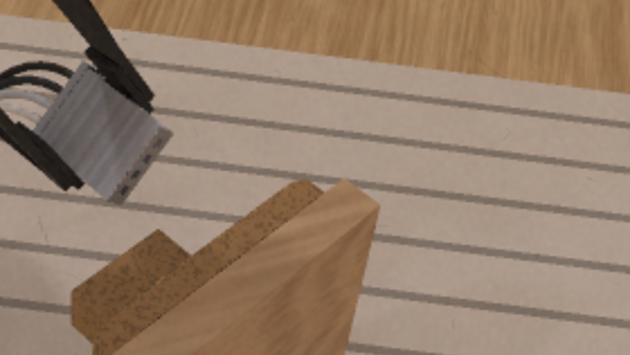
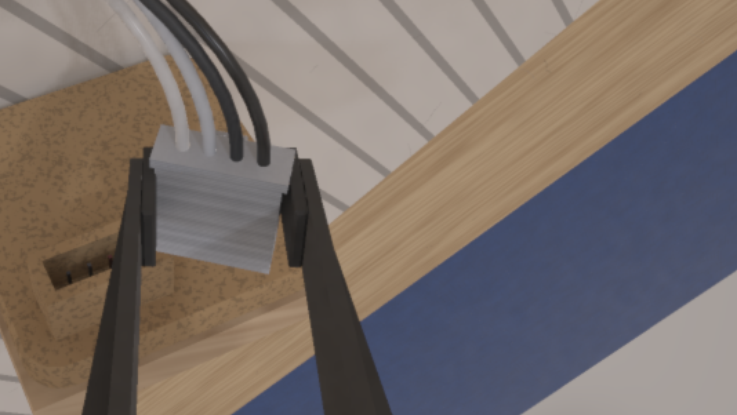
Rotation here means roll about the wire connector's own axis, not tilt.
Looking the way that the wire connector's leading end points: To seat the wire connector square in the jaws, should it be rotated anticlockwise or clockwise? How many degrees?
13.7° anticlockwise
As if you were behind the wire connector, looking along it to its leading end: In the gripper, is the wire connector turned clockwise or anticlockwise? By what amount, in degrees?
13.7° clockwise
